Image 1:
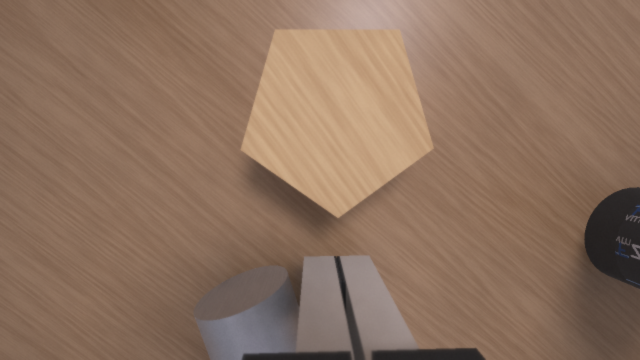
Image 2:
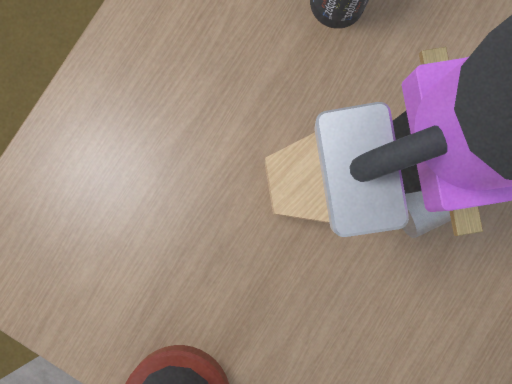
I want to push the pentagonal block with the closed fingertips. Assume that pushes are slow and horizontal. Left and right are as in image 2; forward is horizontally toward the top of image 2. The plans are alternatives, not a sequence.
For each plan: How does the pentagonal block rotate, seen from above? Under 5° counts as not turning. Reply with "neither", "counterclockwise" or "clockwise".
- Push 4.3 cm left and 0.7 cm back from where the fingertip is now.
neither
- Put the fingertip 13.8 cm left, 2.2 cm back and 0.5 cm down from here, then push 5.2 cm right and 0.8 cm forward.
neither
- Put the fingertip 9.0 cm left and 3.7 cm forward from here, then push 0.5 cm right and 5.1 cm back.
counterclockwise
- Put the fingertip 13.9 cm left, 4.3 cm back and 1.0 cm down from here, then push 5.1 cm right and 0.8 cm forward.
counterclockwise
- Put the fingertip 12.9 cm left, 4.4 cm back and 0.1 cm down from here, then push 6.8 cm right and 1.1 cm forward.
counterclockwise
